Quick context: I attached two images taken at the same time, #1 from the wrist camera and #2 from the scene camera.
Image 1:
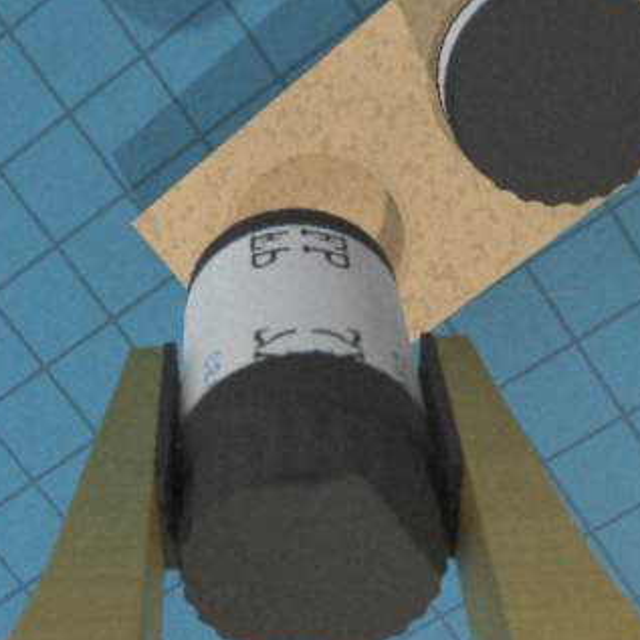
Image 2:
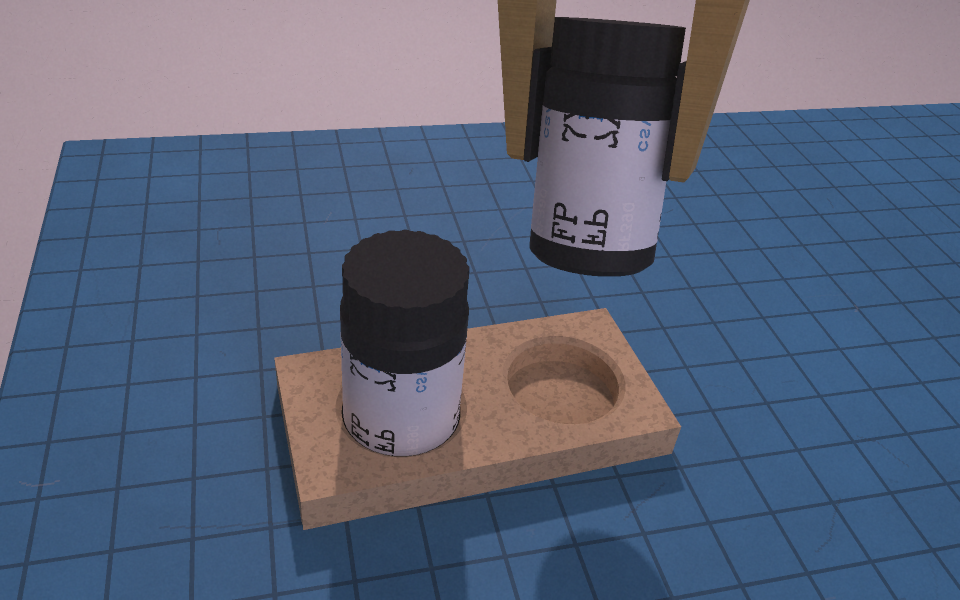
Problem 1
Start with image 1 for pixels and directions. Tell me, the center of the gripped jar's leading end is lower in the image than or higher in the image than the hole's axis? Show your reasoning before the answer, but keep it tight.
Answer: Leading end at x=291, y=296, hole at x=317, y=243
Gap along the axis ≈ 50.0 mm
Pushed straight in, it lands at x=313, y=237
Its miss has a component of 5.3 px up in the image
Scale that way ≈ 4.72 px/mm
Offset = 5.3 / 4.72 = 1.1 mm
=> higher
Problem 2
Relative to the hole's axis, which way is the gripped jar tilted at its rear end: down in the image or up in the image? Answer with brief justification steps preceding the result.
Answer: Leading end at x=291, y=296
50 mm back along its center line: x=307, y=494
If it were straight, that would be at x=255, y=391
The difference has a component of 108.8 px down in the image
At about 7.06 px/mm, that's 108.8 / 7.06 = 15.4 mm
Its rear end leans asin(15.4 / 50) = 18° that way, so its leading end points up in the image
=> down
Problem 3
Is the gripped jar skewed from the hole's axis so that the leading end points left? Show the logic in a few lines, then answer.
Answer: Leading end at x=291, y=296
50 mm back along its center line: x=307, y=494
If it were straight, that would be at x=255, y=391
The difference has a component of 50.2 px right
At about 7.53 px/mm, that's 50.2 / 7.53 = 6.7 mm
Its rear end leans asin(6.7 / 50) = 8° that way, so its leading end points left
=> yes
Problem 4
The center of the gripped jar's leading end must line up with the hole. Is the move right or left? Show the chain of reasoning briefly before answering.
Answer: Leading end at x=291, y=296, hole at x=317, y=243
Gap along the axis ≈ 50.0 mm
Pushed straight in, it lands at x=313, y=237
Its miss has a component of 3.2 px left
Scale that way ≈ 4.74 px/mm
Offset = 3.2 / 4.74 = 0.7 mm
=> right
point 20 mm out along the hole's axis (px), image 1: x=309, y=264
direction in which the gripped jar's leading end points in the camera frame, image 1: [-0.03, -0.61, 0.79]
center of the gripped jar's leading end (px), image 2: x=590, y=258
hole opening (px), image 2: x=564, y=377
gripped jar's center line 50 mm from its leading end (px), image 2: x=612, y=79
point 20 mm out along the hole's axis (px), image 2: x=573, y=332
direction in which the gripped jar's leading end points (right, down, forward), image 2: [-0.07, 0.93, 0.35]
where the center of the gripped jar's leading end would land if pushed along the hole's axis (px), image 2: x=564, y=380
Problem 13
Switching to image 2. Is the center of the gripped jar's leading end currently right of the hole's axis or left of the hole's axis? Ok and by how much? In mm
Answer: right, 0.5 mm
